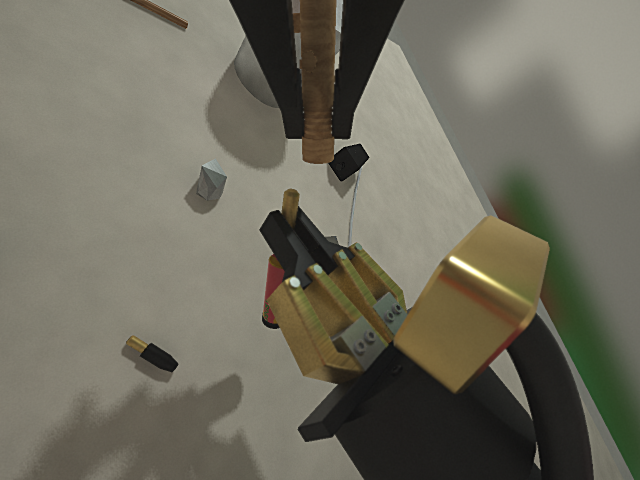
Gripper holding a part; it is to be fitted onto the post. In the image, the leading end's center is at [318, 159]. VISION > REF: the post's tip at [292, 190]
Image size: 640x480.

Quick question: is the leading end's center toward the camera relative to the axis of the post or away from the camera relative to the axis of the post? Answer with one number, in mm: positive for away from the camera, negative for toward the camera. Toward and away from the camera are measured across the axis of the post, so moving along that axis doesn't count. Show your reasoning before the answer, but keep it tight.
Leading end at [318, 159], post at [292, 190]
Gap along the axis ≈ 13.4 mm
Pushed straight on, it lands at [313, 183]
Its miss has a component of 10.5 px away from the camera
Scale that way ≈ 0.68 px/mm
Offset = 10.5 / 0.68 = 15.4 mm
So: +15.4
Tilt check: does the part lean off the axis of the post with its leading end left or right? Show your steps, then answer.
Leading end at [318, 159]
50 mm back along its center line: [318, 41]
If it were straight, that would be at [338, 44]
The difference has a component of 20.6 px left
At about 2.35 px/mm, that's 20.6 / 2.35 = 8.8 mm
Its back end leans asin(8.8 / 50) = 10° that way, so its leading end points right
So: Right
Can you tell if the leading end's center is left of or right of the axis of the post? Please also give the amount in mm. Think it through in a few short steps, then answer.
Leading end at [318, 159], post at [292, 190]
Gap along the axis ≈ 13.4 mm
Pushed straight on, it lands at [313, 183]
Its miss has a component of 20.0 px right
Scale that way ≈ 1.94 px/mm
Offset = 20.0 / 1.94 = 10.3 mm
So: 10.3 mm right
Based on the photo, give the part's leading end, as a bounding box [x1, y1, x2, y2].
[302, 154, 333, 164]
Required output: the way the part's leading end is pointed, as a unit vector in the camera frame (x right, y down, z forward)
[0.00, 0.84, 0.54]
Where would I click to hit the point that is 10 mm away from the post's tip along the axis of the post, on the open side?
[295, 170]
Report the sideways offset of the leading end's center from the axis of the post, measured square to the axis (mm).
18.5
